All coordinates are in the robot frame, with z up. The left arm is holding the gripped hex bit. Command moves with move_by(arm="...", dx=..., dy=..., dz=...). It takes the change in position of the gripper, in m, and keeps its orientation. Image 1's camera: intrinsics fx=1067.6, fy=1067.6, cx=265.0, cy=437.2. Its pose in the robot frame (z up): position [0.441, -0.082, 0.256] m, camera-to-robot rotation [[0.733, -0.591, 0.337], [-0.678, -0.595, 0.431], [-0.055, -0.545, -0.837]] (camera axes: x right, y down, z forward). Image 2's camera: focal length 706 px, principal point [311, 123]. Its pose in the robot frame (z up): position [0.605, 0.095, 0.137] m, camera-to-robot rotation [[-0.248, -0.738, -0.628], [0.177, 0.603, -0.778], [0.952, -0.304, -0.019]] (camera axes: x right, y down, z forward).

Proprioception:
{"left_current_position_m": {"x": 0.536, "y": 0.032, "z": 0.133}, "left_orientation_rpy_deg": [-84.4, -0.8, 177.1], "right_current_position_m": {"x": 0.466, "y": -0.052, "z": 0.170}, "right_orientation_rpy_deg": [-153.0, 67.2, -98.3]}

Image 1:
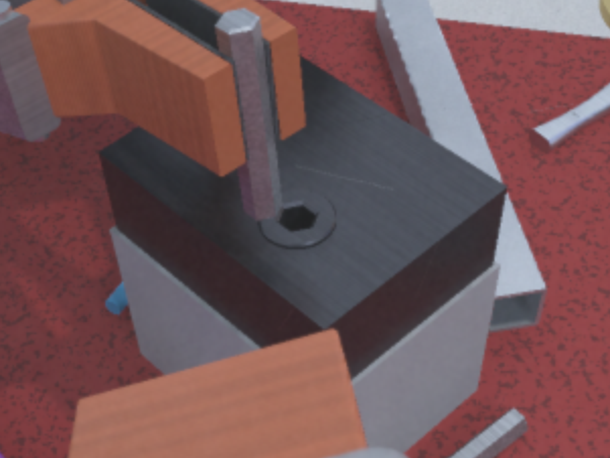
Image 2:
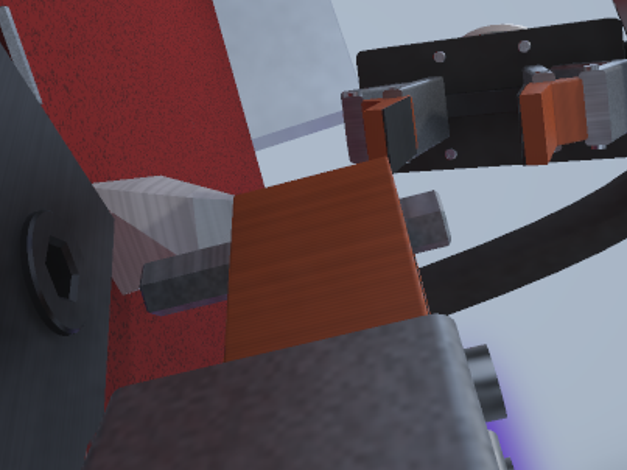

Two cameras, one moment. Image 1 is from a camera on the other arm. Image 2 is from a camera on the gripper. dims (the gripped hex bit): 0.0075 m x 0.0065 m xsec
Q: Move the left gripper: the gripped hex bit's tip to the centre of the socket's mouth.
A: move_by(arm="left", dx=0.009, dy=0.000, dz=-0.008)
